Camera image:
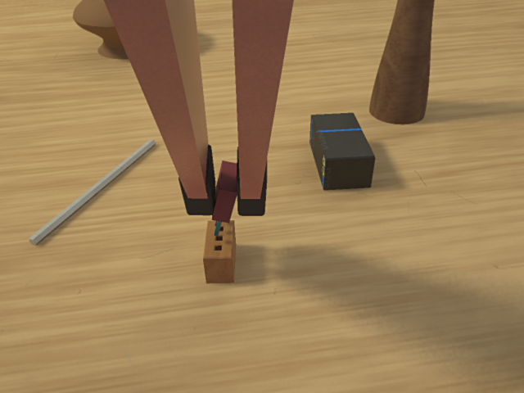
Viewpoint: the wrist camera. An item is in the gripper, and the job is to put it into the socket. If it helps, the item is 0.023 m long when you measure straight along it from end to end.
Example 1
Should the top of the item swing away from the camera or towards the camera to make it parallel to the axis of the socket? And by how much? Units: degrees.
4° away
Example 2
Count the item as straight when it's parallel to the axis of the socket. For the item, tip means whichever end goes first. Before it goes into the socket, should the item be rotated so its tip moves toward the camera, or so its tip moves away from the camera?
It should be rotated so its tip moves toward the camera.
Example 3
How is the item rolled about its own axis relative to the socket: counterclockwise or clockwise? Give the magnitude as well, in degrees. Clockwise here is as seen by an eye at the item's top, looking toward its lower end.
0°
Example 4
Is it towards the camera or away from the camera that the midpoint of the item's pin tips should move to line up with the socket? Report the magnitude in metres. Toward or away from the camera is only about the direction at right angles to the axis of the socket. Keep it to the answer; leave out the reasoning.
0.0031 m towards
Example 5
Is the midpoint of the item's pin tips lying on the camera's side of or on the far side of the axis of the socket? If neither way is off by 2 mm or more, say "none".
Far side
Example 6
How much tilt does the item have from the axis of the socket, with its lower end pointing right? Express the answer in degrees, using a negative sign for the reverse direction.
-15
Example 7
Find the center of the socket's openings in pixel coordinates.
(219, 237)
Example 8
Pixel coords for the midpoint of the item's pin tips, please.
(217, 224)
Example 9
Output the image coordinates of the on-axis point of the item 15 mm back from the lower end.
(225, 193)
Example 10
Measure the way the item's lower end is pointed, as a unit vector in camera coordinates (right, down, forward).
[-0.24, 0.76, 0.61]
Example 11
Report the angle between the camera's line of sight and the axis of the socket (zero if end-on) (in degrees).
48
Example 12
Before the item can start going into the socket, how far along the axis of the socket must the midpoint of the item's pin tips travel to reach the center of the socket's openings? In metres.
0.0037 m
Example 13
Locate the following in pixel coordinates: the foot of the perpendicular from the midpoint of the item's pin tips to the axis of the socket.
(218, 230)
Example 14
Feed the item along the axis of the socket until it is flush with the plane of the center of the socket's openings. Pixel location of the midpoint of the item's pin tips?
(217, 232)
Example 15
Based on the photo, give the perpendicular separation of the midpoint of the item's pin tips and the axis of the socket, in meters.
0.0031
